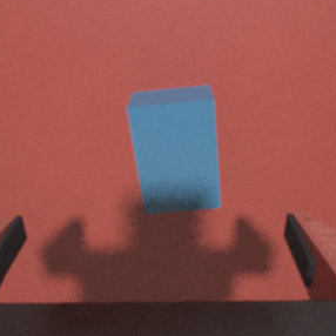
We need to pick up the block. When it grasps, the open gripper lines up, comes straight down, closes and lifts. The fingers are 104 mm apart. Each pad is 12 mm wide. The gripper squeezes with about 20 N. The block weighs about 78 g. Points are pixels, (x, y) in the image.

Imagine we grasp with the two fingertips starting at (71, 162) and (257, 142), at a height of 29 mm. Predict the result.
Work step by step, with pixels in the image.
Way in: clear.
Between the pads: nothing. They close 3 mm short of it.
Answer: The fingers miss it, and close on air.
